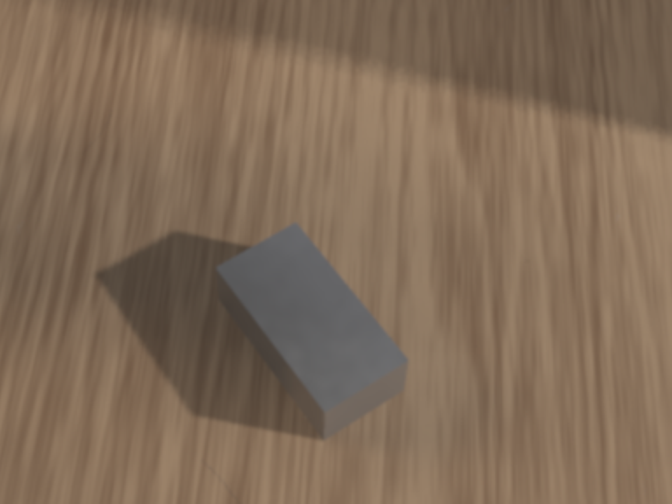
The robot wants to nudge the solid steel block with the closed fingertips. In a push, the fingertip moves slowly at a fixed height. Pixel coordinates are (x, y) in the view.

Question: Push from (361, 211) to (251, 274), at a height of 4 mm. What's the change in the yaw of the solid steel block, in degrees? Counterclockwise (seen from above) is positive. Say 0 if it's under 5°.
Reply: 40
